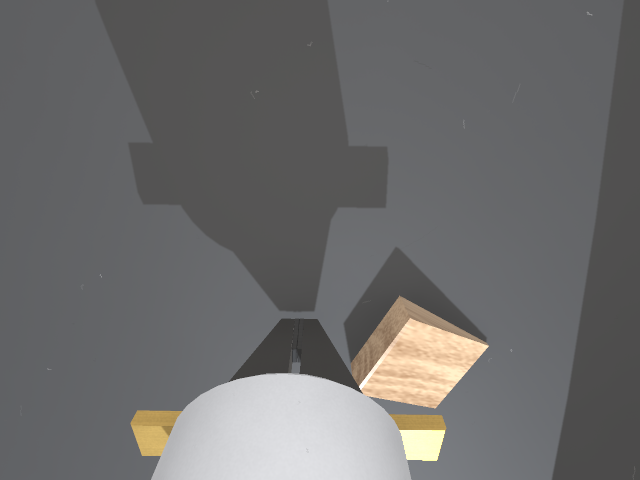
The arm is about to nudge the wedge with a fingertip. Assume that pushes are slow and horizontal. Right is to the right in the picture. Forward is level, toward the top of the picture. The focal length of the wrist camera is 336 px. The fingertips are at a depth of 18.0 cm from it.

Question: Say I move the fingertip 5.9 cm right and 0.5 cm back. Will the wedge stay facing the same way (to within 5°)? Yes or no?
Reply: No

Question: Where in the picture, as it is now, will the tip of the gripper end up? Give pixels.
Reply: (409, 332)

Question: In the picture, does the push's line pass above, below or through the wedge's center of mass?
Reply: Above it

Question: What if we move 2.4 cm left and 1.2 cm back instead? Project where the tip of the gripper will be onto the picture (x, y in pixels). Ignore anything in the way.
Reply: (256, 344)

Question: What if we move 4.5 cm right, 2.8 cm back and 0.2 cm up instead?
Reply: (382, 371)

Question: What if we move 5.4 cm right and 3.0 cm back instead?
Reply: (396, 371)

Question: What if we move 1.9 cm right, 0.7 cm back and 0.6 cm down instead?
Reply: (334, 330)
